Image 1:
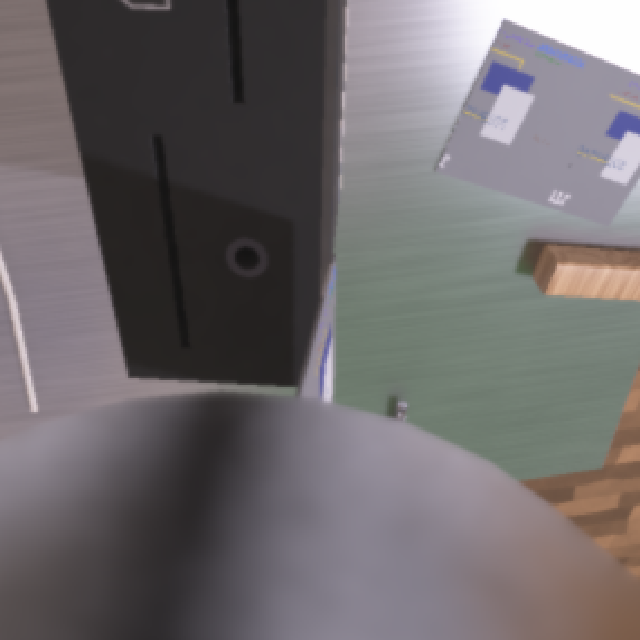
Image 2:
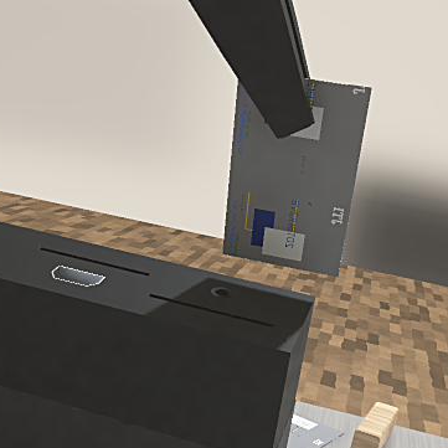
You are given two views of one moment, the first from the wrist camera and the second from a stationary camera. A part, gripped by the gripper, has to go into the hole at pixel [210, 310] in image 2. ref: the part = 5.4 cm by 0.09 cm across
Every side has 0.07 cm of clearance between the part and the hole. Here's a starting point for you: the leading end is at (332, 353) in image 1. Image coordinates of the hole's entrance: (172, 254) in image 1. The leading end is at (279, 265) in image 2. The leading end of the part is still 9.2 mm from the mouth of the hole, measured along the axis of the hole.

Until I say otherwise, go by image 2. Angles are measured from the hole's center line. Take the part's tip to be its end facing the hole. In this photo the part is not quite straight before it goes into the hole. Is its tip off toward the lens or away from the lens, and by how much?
Away from the lens, 4°

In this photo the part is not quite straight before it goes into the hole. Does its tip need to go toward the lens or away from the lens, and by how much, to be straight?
Toward the lens, 4°

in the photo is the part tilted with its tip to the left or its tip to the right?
right

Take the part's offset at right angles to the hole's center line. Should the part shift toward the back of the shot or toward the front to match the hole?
Toward the front

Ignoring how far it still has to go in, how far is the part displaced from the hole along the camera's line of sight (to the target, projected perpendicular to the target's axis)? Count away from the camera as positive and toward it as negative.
+35.6 mm
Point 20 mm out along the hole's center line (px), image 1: (155, 300)
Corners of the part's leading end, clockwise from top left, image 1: (332, 259), (335, 259), (333, 430), (330, 429)
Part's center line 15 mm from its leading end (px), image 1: (324, 389)
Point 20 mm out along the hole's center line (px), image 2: (215, 267)
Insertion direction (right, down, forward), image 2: [-0.10, 0.88, 0.46]
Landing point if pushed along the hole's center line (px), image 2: (276, 283)
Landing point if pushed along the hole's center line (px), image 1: (334, 331)

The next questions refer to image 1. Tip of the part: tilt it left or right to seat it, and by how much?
Left by 5°

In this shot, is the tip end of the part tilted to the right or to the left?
It's tilted to the right.
